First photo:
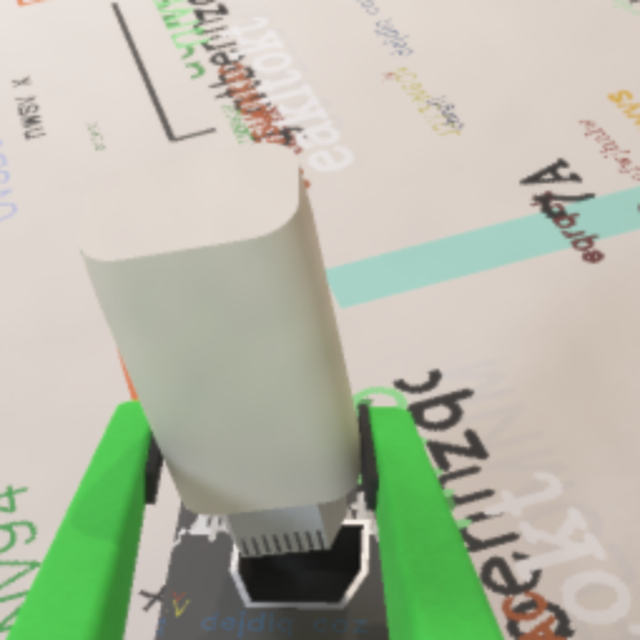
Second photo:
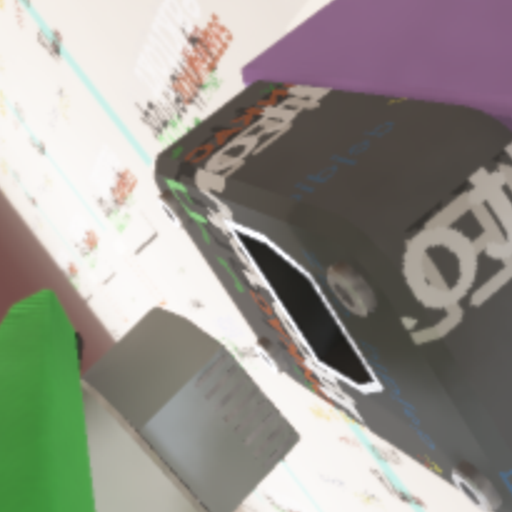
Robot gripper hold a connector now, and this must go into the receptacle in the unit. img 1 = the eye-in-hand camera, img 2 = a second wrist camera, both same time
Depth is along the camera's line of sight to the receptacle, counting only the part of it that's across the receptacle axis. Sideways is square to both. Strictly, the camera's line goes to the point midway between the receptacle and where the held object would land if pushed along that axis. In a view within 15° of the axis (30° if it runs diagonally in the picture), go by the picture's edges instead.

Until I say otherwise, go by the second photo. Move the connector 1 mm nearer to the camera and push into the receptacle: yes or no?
No. Swing the connector's rear end 6° toward the top of the picture, pivoting on its tip. Roll it 4° clockwise, as seen from its rear end. Then make that move, and push it straight in.
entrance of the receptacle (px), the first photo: (299, 562)
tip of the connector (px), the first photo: (286, 514)
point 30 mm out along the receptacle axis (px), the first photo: (274, 390)
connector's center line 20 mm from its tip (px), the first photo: (252, 405)
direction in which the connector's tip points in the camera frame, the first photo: [0.23, 0.62, 0.75]
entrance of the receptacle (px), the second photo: (307, 311)
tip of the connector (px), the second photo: (234, 377)
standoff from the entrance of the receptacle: 8 mm
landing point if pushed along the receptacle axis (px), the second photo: (307, 317)
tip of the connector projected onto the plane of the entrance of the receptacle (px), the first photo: (292, 557)
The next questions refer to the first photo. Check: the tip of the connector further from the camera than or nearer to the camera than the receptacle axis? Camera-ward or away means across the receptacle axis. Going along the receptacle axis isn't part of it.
further
